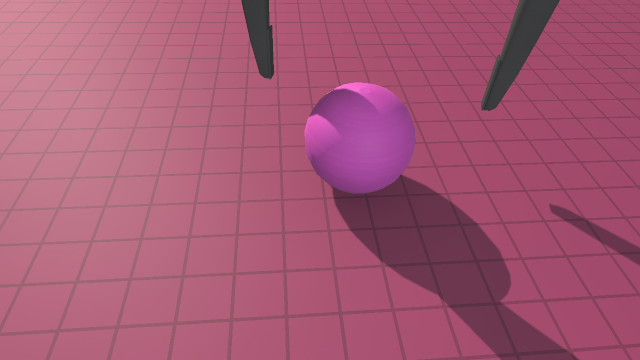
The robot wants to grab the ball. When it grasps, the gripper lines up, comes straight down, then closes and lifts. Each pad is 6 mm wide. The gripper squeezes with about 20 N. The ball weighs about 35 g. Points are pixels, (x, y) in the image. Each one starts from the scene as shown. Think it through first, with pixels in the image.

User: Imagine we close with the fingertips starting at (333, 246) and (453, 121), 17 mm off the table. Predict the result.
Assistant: Way in: clear.
The fingers overlap it by 19 mm from their tips.
They only catch its edge, so the first finger pushes it aside.
Answer: A finger catches its edge, and pushes it aside.

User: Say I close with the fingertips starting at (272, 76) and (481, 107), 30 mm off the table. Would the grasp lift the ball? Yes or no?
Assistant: Way in: clear.
Between the pads: nothing. They close 5 mm to the side of it.
Answer: No

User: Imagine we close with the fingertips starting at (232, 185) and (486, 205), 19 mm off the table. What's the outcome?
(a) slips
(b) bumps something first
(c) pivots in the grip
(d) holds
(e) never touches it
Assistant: Way in: clear.
Between the pads: nothing. They close 3 mm to the side of it.
Answer: e

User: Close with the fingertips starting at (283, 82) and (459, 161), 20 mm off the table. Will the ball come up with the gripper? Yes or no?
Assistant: Way in: clear.
The fingers overlap it by 21 mm from their tips.
They only catch its edge, so the first finger pushes it aside.
Answer: No

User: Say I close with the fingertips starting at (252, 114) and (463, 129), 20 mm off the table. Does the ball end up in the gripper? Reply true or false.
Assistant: Way in: clear.
The fingers overlap it by 22 mm from their tips.
They meet a corner or a slope.
That's too steep for friction to hold.
Answer: false
